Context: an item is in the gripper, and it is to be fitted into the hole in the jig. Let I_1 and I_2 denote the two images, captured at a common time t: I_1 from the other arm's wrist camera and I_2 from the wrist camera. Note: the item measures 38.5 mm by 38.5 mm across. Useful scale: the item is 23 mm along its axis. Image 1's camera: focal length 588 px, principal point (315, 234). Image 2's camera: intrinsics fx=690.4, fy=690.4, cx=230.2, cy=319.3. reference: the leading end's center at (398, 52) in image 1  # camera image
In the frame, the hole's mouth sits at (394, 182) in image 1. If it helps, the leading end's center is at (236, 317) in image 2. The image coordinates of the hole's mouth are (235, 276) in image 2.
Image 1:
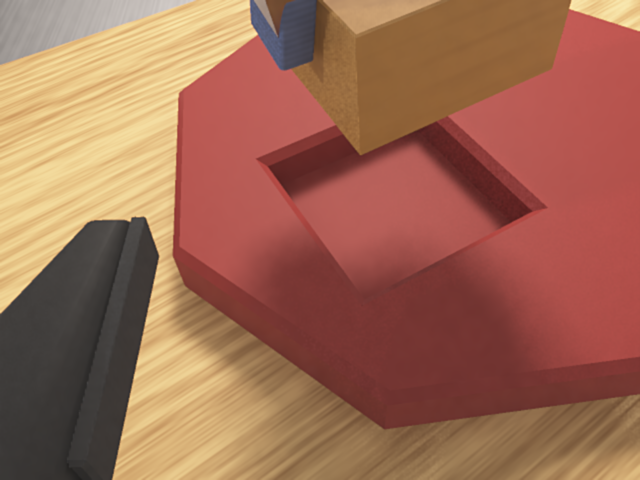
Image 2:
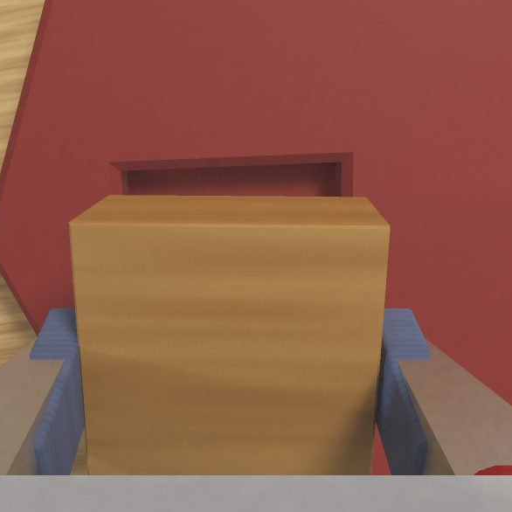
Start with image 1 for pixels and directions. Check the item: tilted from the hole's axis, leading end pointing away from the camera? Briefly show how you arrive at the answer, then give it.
Leading end at (398, 52)
10 mm back along its center line: (400, 4)
If it were straight, that would be at (402, 2)
The difference has a component of 1.2 px towards the camera
At about 3.18 px/mm, that's 1.2 / 3.18 = 0.4 mm
Its back end leans asin(0.4 / 10) = 2° that way, so its leading end points away from the camera
Answer: yes

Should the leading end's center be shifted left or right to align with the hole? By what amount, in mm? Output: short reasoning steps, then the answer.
Leading end at (398, 52), hole at (394, 182)
Gap along the axis ≈ 33.6 mm
Pushed straight in, it lands at (389, 176)
Its miss has a component of 5.4 px left
Scale that way ≈ 4.36 px/mm
Offset = 5.4 / 4.36 = 1.2 mm
Answer: 1.2 mm right

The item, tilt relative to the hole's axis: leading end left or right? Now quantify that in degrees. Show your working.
Leading end at (398, 52)
10 mm back along its center line: (400, 4)
If it were straight, that would be at (402, 2)
The difference has a component of 2.3 px left
At about 5.82 px/mm, that's 2.3 / 5.82 = 0.4 mm
Its back end leans asin(0.4 / 10) = 2° that way, so its leading end points right
Answer: 2 degrees right

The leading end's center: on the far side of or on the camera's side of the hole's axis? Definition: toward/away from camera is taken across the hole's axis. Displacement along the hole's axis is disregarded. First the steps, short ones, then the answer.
Image 1: leading end at (398, 52), hole at (394, 182)
Image 2: leading end at (236, 317), hole at (235, 276)
Let g be the gap along the axis, d the offset away from image 1's camera, and s the offset to the right in image 1
s ≈ -1.2 mm
In image 1 it looks 24.1 mm out along the axis: 0.68 g + 0.73 d = 24.1
In image 2 it looks 6.5 mm out along the axis: 0.25 g - 0.78 d + 0.57 s = 6.5
Solving: g = 33.7 mm, d = 1.6 mm
Answer: far side

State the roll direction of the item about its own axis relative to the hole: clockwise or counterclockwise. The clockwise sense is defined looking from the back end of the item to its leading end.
clockwise

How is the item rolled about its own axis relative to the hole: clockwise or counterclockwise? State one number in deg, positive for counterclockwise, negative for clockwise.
-2
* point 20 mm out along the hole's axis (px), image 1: (400, 114)
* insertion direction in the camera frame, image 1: [0.05, 0.61, 0.79]
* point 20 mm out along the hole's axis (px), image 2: (235, 304)
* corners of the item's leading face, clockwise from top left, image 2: (109, 194), (365, 196), (351, 428), (122, 422)
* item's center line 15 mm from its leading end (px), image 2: (230, 351)
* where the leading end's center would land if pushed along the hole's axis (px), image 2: (234, 266)

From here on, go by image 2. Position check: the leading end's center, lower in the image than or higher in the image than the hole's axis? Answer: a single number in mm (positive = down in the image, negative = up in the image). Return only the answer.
-2.1

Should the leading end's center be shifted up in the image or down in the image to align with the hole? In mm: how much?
2.1 mm down
